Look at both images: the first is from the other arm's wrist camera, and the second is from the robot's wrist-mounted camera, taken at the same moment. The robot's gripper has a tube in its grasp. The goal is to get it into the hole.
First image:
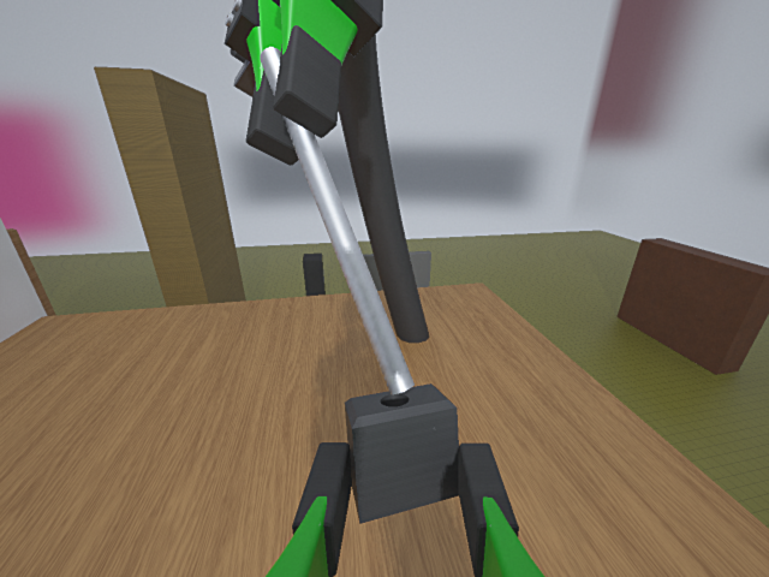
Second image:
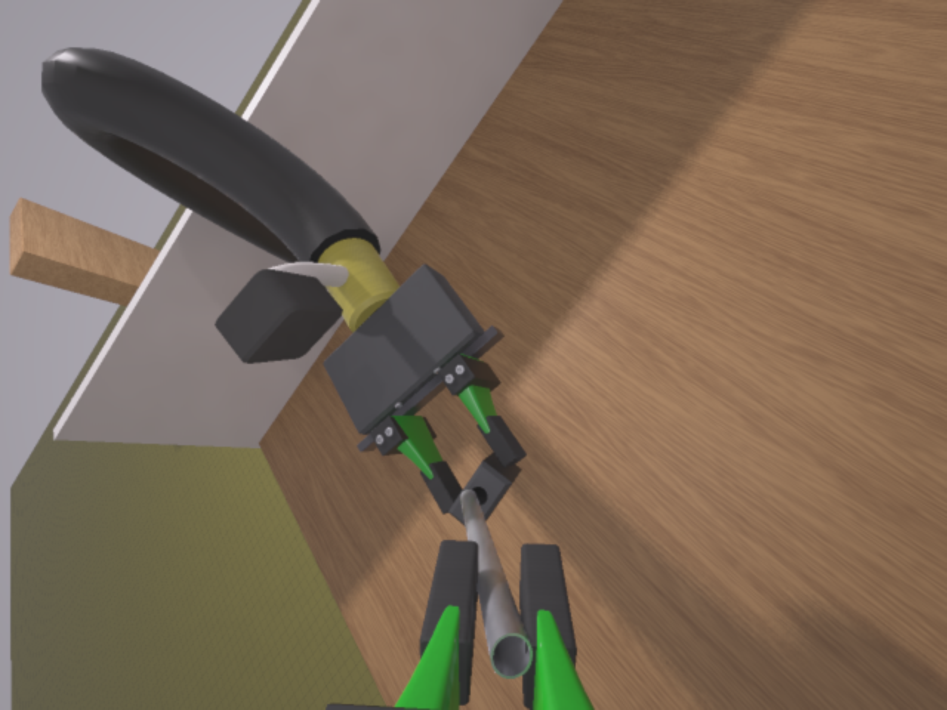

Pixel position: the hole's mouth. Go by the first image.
(394, 400)
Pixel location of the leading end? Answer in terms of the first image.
(402, 389)
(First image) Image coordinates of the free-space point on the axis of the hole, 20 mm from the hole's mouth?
(390, 341)
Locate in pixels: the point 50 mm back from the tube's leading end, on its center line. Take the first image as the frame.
(346, 247)
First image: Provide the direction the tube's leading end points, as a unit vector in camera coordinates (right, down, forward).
[0.37, 0.92, -0.10]
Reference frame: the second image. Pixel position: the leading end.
(468, 497)
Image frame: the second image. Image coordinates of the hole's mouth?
(478, 496)
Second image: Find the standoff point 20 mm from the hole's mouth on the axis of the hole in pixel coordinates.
(466, 508)
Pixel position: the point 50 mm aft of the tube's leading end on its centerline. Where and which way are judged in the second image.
(477, 530)
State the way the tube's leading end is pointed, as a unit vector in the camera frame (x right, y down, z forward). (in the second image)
[-0.11, 0.11, 0.99]
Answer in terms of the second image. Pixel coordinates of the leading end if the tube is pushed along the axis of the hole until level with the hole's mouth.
(471, 495)
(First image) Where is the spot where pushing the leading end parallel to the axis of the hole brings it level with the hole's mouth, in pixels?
(403, 403)
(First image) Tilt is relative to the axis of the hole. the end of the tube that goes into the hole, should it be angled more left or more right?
left
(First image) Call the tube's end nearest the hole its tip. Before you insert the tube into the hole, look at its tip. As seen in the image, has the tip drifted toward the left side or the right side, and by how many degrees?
The right side, 18 degrees
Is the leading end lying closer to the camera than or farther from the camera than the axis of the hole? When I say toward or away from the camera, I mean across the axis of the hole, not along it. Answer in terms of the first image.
closer
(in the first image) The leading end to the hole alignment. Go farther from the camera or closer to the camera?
farther
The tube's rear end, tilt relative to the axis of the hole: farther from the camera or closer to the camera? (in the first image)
farther
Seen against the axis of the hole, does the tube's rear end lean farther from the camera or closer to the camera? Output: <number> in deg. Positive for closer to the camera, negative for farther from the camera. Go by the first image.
-12
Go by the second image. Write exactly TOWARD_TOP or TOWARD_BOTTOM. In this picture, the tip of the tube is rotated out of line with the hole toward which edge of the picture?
TOWARD_BOTTOM
